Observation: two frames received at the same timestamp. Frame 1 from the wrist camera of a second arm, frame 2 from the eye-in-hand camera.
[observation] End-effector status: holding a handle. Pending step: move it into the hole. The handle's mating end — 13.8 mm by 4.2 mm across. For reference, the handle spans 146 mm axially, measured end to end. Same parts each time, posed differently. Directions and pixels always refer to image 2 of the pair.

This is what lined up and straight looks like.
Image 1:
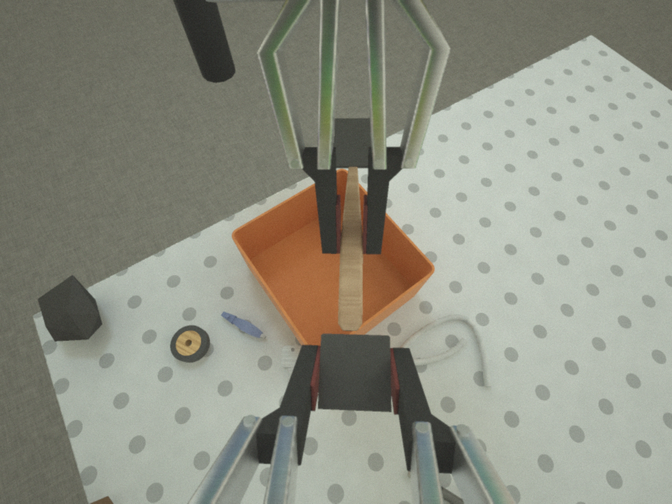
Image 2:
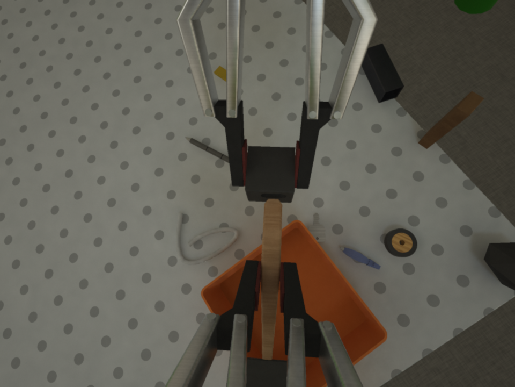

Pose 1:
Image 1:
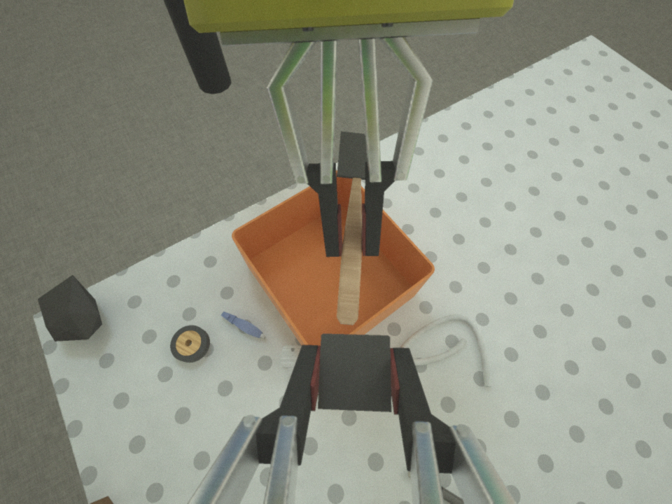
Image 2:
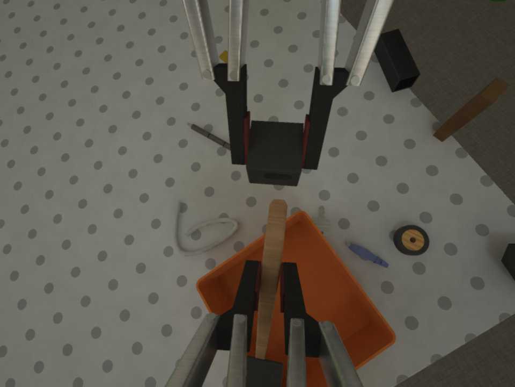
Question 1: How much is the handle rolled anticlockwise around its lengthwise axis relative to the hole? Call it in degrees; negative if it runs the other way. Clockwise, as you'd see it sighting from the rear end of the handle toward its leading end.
7
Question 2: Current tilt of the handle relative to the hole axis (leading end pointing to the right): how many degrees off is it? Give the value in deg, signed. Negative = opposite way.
3

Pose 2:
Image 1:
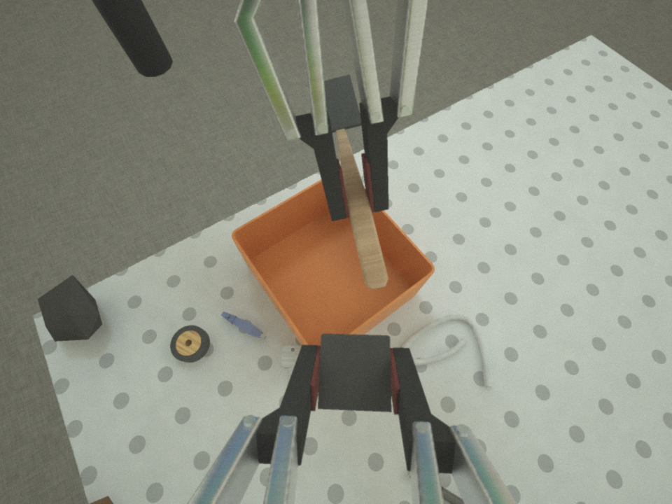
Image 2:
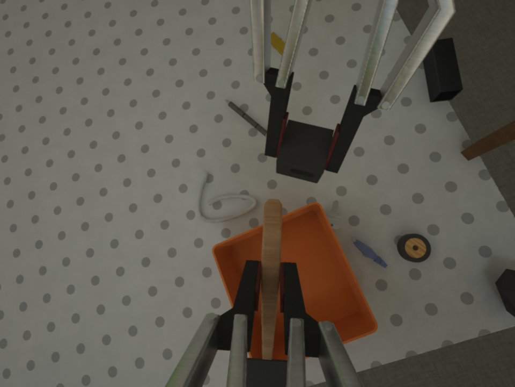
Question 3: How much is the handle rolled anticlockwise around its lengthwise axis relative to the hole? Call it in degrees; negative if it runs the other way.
-4
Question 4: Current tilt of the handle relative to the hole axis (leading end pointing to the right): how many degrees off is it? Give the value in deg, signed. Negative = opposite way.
-13

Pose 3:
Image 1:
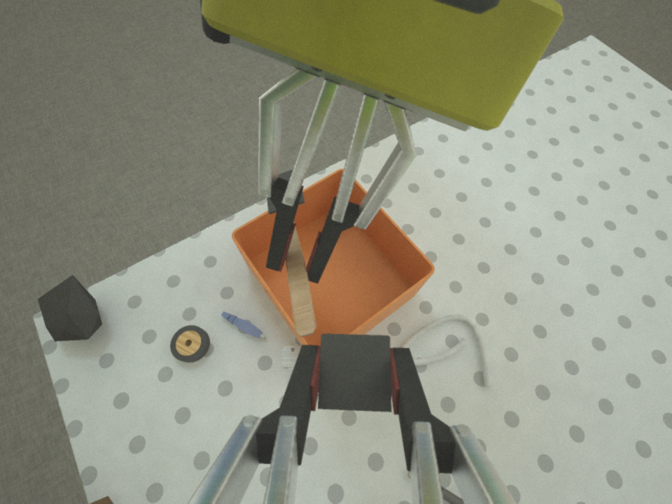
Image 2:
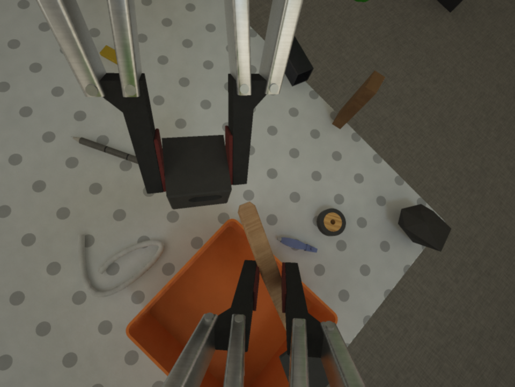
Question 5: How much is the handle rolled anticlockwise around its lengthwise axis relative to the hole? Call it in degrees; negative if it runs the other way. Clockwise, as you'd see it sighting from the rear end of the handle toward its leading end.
-10
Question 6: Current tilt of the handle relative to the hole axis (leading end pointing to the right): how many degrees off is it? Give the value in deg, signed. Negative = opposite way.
-12
